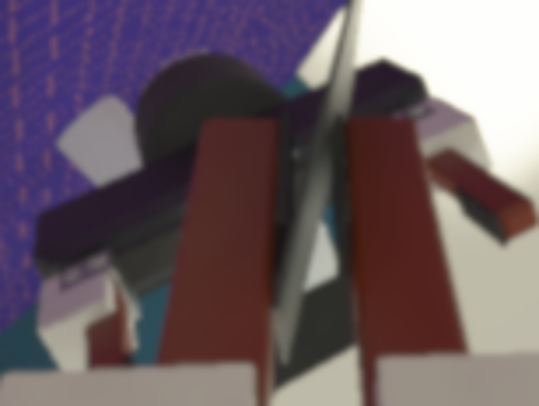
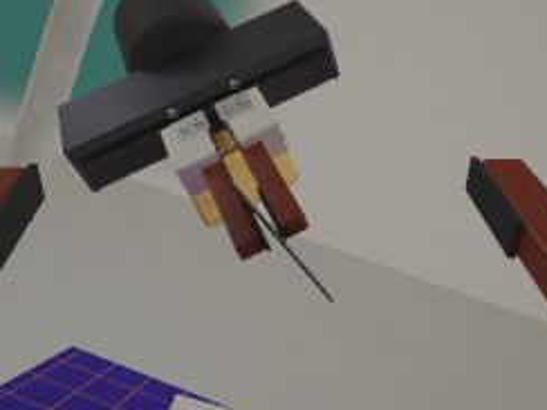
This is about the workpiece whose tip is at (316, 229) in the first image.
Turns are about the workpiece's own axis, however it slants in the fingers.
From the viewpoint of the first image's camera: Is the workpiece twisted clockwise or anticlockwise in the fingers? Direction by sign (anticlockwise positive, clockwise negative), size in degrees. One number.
-14

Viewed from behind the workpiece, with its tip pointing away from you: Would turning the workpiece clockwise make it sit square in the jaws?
No

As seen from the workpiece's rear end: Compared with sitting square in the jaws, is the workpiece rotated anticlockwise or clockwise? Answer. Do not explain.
Clockwise
